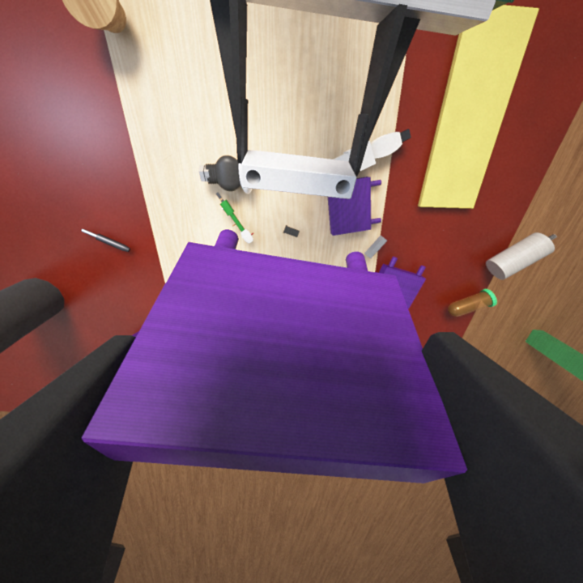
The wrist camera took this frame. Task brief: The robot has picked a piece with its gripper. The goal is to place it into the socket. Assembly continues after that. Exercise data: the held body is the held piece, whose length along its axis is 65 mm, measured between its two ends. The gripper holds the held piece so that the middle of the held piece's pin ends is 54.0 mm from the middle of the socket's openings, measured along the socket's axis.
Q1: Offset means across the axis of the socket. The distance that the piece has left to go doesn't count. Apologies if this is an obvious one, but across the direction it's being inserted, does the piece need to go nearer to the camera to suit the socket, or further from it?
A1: nearer
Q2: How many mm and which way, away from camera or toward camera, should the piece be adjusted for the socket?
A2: 3 mm toward the camera.
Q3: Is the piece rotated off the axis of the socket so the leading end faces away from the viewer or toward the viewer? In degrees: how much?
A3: 2.6° toward
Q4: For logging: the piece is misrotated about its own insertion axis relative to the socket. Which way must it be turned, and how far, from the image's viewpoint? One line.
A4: counterclockwise 4.2 degrees
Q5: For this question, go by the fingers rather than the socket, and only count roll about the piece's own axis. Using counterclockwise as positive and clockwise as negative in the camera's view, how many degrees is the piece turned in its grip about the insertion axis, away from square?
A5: -9.7°
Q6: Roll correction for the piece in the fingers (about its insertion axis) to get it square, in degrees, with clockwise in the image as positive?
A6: -9.7°
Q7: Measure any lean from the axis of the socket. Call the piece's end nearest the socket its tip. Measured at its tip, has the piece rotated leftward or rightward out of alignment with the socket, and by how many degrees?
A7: Rightward, 2.0°
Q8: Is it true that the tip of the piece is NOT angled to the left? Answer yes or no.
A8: yes
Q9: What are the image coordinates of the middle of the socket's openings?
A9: x=298, y=182
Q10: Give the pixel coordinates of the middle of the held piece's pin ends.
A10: x=293, y=247
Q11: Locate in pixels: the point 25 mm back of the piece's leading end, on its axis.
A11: x=291, y=299
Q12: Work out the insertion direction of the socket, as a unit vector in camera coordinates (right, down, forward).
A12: [0.00, -0.69, 0.73]
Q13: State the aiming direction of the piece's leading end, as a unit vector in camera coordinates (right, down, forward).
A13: [0.03, -0.72, 0.69]
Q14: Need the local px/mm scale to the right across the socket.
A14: 2.0
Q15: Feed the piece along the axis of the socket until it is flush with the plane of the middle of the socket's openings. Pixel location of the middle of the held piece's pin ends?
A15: x=293, y=187
